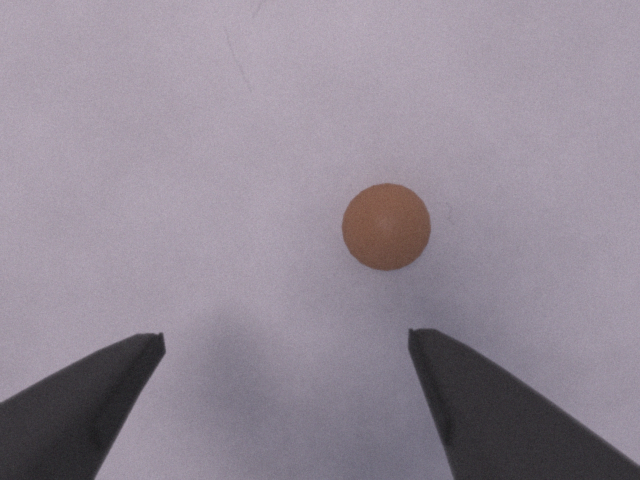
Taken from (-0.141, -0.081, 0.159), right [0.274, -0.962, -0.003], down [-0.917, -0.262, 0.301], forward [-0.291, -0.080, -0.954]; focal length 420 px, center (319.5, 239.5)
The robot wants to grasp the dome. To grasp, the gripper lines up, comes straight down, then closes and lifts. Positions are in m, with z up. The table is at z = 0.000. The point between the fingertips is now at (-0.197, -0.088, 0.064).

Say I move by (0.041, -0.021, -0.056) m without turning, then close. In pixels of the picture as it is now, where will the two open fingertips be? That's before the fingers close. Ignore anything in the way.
(297, 175) and (471, 171)

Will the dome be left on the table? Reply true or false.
true
